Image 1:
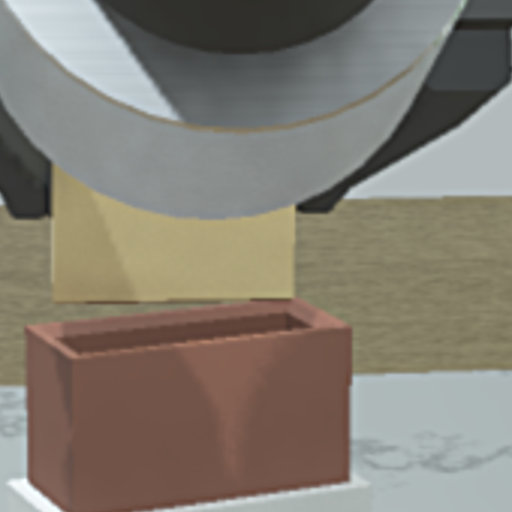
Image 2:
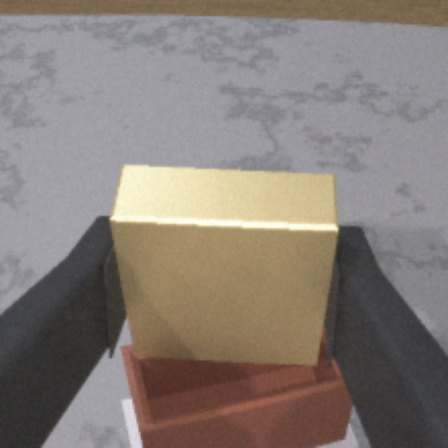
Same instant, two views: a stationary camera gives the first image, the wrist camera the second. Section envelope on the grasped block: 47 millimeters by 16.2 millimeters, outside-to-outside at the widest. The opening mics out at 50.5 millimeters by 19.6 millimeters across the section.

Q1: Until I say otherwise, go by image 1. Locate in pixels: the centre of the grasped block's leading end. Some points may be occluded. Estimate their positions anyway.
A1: [172, 292]
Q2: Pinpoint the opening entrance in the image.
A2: [189, 326]
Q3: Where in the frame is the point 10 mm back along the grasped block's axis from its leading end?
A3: [172, 244]
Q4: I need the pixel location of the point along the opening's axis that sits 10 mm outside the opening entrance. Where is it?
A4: [188, 277]
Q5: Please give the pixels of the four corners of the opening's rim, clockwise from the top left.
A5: [50, 328], [286, 302], [325, 324], [84, 351]
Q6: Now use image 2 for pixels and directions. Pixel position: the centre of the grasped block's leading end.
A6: [226, 337]
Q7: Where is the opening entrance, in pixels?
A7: [237, 365]
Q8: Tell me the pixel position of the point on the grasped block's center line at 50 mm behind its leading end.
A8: [226, 209]
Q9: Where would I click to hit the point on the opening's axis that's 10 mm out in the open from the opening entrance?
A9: [237, 344]
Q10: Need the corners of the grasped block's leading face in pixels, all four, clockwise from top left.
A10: [144, 309], [313, 317], [313, 364], [138, 355]
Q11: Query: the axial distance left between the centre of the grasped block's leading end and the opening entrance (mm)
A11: 6 mm
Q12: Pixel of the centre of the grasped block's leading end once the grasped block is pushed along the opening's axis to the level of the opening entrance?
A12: [227, 349]
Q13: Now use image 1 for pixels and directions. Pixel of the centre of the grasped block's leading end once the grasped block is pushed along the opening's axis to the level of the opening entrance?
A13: [172, 320]
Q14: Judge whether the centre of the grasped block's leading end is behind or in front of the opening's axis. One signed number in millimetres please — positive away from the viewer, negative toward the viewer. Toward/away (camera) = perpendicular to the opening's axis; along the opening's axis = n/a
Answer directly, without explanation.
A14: 5
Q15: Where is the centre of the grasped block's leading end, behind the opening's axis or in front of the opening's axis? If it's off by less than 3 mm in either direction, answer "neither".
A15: Behind
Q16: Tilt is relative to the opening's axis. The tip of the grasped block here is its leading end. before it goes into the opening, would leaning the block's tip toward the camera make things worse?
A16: no
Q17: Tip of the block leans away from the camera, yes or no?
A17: Yes
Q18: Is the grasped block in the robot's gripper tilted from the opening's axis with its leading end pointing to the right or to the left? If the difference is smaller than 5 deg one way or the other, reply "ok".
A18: ok
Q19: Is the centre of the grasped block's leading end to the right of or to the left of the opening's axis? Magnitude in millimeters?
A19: Left, 3 mm
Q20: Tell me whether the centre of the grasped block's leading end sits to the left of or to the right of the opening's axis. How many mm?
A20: Left, 3 mm
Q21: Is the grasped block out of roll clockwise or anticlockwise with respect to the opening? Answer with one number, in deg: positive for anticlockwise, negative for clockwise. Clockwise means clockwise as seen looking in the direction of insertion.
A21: -18
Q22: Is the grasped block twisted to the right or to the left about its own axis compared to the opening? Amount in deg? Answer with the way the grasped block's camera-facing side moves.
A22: Left, 18 deg
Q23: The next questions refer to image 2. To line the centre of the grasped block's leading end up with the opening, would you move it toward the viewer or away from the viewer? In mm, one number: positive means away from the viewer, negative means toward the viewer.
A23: -5
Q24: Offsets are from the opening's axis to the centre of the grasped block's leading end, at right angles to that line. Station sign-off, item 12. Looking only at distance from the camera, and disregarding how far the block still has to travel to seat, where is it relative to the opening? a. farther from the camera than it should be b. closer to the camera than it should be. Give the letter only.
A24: a
